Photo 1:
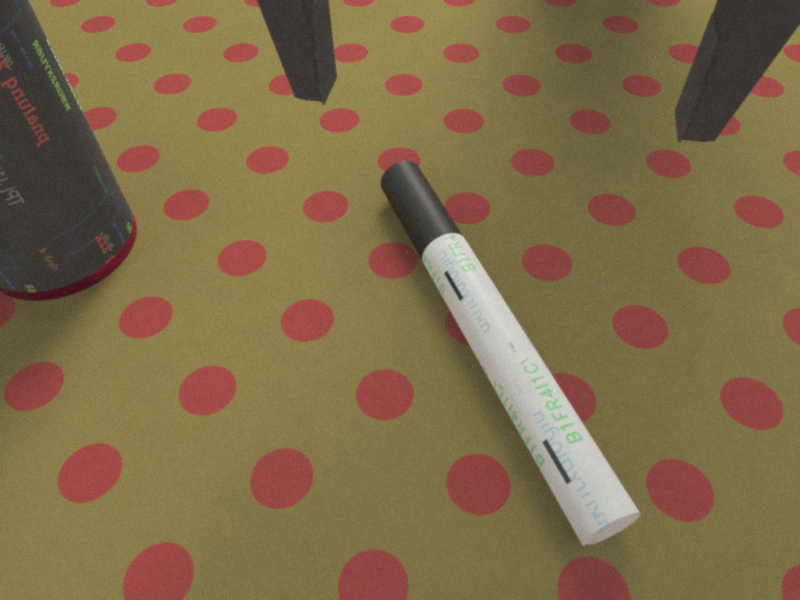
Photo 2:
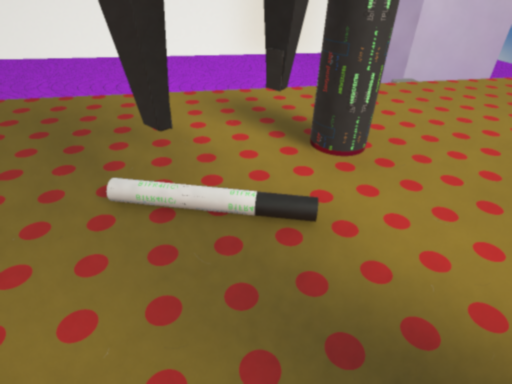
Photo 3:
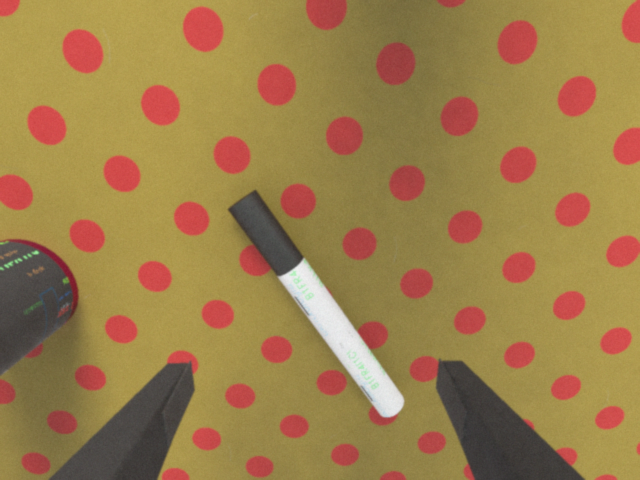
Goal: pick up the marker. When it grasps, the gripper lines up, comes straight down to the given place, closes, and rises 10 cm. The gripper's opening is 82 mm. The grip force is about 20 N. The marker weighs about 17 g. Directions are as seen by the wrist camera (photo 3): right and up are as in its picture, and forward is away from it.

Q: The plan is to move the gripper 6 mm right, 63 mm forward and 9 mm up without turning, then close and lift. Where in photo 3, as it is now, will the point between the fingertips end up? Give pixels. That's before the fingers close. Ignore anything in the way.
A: (329, 311)

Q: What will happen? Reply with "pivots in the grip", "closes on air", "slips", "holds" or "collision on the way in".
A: slips

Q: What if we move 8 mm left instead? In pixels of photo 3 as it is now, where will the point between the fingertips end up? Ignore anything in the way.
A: (291, 374)

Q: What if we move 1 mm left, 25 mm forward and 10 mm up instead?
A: (313, 326)

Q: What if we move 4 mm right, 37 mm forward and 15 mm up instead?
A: (327, 310)
